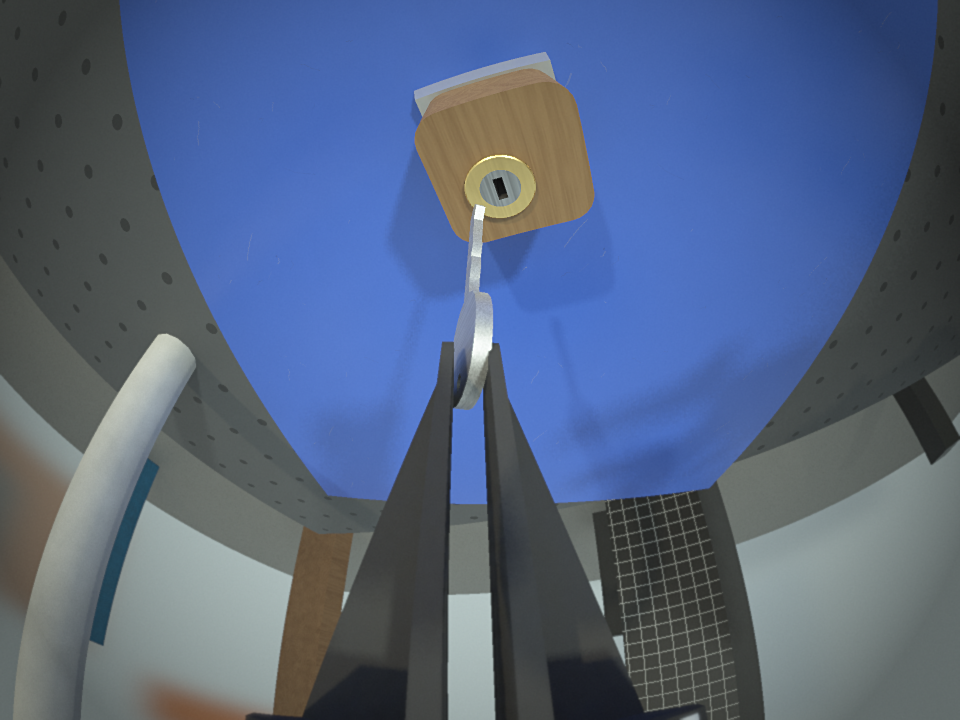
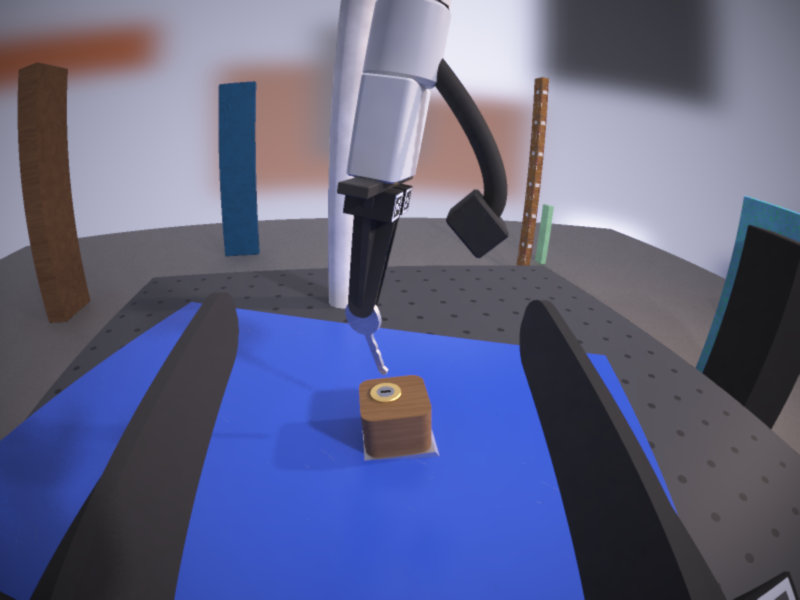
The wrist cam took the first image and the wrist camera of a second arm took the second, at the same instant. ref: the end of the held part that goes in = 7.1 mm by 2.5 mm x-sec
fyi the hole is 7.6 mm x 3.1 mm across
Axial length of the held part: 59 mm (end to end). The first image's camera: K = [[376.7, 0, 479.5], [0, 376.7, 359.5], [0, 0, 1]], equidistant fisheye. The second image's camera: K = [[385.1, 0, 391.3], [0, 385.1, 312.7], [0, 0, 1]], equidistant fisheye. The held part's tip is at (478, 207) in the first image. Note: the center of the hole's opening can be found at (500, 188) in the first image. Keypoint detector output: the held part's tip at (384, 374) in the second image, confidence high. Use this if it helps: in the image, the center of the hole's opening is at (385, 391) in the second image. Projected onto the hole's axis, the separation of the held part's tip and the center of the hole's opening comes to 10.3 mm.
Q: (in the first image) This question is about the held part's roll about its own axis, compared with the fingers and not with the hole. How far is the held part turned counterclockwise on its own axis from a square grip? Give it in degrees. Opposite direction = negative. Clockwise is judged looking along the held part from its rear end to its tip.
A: -12
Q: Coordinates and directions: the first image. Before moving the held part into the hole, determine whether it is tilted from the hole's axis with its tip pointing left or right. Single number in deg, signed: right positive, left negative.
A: 5
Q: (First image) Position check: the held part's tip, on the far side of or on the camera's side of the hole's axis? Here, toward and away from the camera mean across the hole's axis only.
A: far side
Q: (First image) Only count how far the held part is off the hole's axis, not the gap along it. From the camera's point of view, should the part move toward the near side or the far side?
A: Toward the near side.
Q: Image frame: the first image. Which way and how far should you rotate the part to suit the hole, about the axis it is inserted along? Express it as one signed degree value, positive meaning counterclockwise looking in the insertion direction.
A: +33°
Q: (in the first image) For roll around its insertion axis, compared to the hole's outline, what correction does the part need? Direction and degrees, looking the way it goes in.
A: Counterclockwise 33°
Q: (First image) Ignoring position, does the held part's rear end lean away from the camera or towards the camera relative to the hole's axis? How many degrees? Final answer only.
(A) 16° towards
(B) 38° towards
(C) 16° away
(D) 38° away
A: C
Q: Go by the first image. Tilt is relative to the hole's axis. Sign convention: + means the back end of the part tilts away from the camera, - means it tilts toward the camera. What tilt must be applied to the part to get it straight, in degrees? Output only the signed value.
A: -16
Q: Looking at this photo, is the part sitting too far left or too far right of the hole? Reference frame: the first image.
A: It's sitting too far left.
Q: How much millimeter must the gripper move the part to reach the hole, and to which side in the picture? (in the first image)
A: 7.2 mm to the right
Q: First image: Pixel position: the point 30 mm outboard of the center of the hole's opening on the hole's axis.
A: (508, 237)
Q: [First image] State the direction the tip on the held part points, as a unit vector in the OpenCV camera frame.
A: [0.05, -0.92, 0.39]
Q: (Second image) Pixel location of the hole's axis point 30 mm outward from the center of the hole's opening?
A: (382, 356)
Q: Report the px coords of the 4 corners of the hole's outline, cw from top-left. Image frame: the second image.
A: (380, 390), (390, 389), (391, 392), (380, 393)
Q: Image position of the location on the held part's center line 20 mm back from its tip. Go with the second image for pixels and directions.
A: (375, 350)
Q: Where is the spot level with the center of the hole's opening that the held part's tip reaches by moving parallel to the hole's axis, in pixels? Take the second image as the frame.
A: (385, 385)
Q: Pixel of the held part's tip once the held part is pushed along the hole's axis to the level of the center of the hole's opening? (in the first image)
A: (477, 192)
